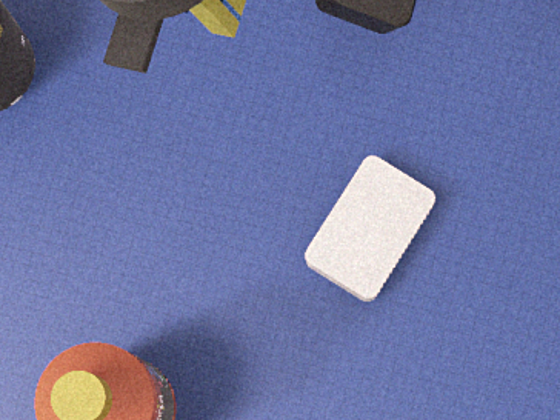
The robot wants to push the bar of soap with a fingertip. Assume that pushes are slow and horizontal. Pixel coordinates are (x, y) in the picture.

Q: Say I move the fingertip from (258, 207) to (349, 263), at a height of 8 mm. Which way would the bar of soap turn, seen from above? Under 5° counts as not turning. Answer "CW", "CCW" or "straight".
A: CCW
